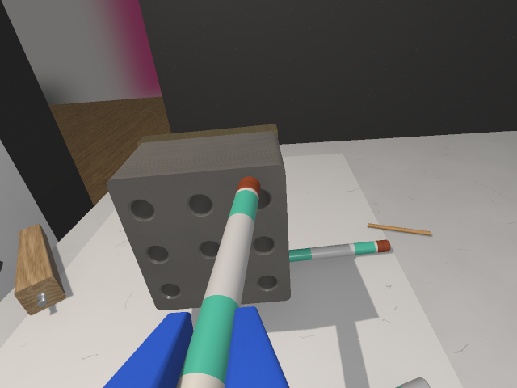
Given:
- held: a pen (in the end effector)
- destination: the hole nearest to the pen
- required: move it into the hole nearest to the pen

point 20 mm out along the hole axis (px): [260, 224]
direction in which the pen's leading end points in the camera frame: [0.09, -0.51, 0.86]
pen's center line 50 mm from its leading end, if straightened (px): [250, 259]
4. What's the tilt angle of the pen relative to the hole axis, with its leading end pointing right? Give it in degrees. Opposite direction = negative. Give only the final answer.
7
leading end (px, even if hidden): [249, 185]
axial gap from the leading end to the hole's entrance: 0.6 mm
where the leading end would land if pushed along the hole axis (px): [249, 184]
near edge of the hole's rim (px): [258, 190]
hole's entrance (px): [259, 200]
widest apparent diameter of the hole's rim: 23 px
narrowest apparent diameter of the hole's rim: 19 px
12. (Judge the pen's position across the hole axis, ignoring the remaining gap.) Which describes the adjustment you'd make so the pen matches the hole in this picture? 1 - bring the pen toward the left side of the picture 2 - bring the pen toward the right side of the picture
2
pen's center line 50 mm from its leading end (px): [232, 258]
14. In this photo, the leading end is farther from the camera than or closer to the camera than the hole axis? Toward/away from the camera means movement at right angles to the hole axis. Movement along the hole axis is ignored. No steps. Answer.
closer
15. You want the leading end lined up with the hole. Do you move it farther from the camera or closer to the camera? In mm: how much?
farther, 9.1 mm
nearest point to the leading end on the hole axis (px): [259, 201]
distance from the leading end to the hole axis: 10.0 mm
